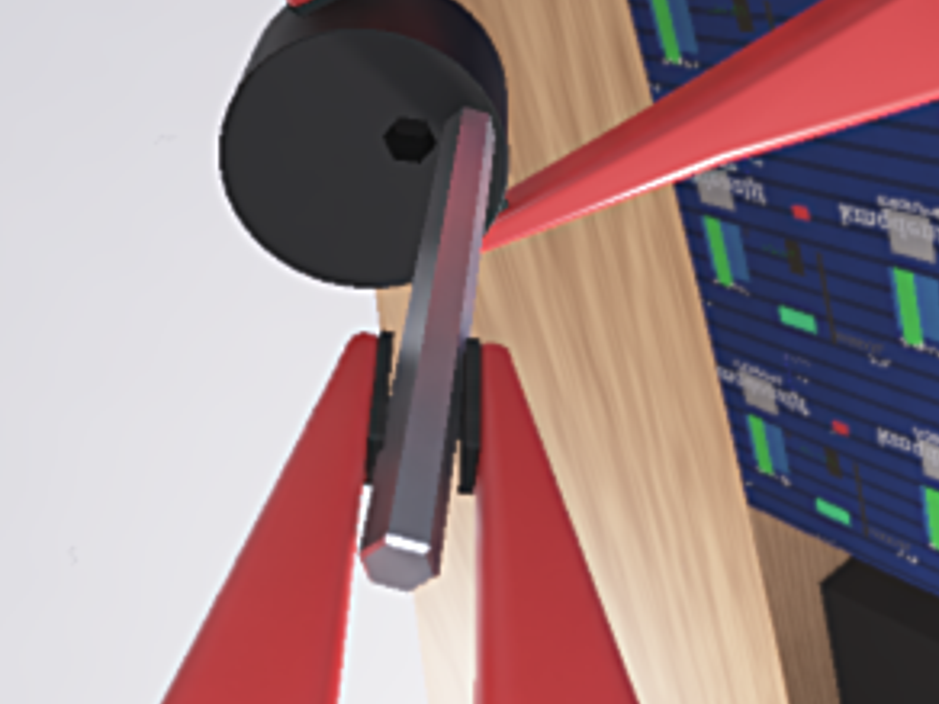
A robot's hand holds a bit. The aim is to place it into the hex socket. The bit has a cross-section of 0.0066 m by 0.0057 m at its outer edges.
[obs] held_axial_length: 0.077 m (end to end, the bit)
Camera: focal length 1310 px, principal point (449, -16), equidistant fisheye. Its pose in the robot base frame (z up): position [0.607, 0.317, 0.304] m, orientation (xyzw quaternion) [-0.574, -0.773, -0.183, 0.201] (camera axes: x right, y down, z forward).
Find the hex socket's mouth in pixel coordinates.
(409, 140)
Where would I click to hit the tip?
(470, 128)
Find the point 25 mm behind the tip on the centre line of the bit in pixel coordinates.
(454, 228)
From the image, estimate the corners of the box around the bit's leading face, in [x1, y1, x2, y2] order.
[446, 106, 494, 149]
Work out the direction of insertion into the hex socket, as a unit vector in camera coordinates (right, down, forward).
[0.03, -0.32, 0.95]
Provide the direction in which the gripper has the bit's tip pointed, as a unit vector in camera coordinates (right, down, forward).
[0.08, -0.34, 0.94]
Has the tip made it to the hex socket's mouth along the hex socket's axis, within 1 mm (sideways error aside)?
yes
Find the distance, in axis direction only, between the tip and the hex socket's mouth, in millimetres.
1
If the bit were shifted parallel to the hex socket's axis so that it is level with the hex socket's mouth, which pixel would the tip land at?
(470, 126)
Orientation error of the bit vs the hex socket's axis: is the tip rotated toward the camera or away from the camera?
toward
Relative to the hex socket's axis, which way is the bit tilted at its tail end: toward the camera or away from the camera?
away
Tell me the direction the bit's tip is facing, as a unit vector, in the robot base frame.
[-0.45, 0.45, -0.77]
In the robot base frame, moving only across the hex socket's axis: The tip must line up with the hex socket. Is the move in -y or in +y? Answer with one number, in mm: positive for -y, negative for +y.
5
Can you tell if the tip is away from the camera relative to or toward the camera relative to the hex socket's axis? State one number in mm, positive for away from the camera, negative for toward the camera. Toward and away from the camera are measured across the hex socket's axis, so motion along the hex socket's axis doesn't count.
-3
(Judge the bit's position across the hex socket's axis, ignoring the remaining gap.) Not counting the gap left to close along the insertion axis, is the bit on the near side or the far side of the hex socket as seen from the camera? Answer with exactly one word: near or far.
near
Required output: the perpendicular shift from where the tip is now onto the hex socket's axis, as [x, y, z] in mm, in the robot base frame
[3.8, -5.3, -4.7]
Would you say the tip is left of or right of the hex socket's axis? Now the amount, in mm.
8 mm right
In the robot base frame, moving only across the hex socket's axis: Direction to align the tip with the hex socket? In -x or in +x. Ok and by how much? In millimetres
4 mm +x
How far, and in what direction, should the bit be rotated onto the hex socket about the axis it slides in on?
8.1 degrees counterclockwise
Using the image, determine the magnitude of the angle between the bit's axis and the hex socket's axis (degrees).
3.4
